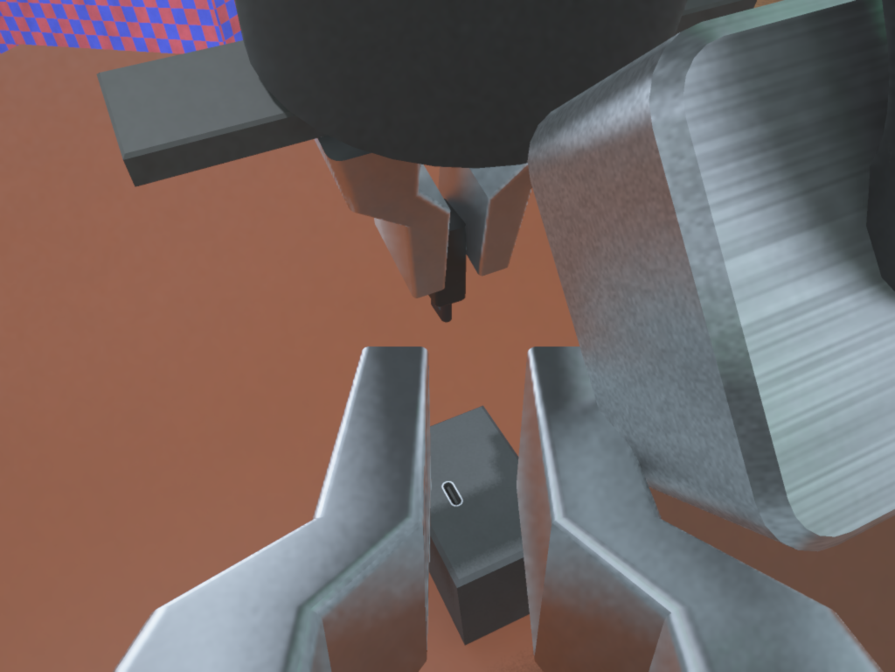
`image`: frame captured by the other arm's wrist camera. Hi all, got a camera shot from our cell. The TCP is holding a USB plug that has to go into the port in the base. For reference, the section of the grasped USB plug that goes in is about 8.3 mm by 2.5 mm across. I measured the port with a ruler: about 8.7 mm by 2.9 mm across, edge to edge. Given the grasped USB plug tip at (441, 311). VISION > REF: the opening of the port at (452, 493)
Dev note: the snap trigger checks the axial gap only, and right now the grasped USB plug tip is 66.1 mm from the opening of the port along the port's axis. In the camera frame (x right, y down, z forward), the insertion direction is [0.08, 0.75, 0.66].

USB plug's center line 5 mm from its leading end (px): (441, 295)
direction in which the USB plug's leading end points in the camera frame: [0.00, 0.72, 0.69]
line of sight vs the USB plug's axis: 48 deg
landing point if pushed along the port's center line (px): (460, 485)
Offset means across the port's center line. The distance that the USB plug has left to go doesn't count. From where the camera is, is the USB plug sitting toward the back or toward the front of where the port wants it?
back
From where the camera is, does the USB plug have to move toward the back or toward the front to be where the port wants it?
front
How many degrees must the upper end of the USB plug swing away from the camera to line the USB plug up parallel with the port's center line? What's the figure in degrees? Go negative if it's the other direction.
3
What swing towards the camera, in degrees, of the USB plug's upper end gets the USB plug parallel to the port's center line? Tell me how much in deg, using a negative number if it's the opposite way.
-3
